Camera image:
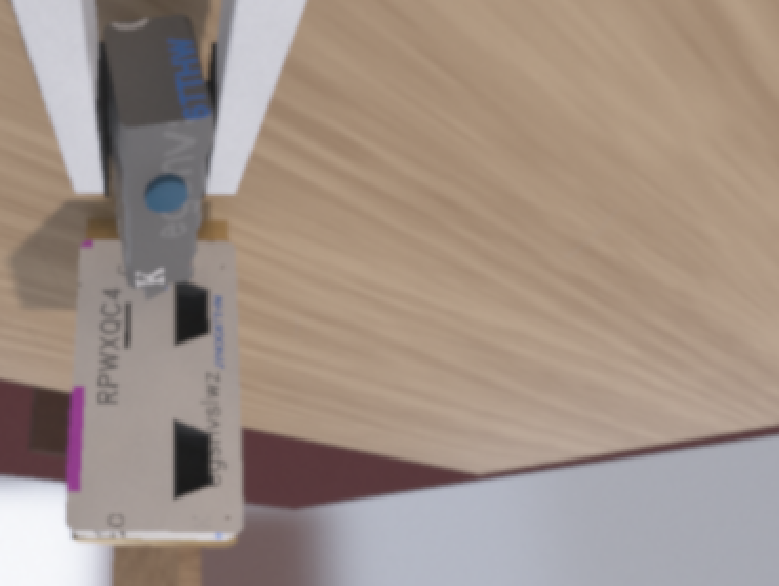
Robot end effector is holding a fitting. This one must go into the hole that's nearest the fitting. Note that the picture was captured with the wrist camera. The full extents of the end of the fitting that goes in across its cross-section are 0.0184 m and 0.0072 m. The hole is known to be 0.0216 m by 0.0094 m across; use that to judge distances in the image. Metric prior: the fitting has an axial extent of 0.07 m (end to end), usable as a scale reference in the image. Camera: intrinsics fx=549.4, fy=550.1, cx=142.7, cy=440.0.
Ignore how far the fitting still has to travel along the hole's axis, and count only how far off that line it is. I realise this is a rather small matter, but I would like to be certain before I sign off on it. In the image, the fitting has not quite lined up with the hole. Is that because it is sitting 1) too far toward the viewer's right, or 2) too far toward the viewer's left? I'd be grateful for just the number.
2
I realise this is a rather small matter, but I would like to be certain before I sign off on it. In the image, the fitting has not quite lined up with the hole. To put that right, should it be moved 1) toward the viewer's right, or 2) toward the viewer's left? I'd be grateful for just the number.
1
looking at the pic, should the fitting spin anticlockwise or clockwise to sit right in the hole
clockwise
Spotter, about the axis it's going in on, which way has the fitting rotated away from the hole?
Counterclockwise
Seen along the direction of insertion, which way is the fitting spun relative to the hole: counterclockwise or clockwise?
It's spun counterclockwise.
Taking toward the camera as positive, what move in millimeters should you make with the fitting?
9.8 mm
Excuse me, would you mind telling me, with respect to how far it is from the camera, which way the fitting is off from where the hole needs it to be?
Too far from the camera
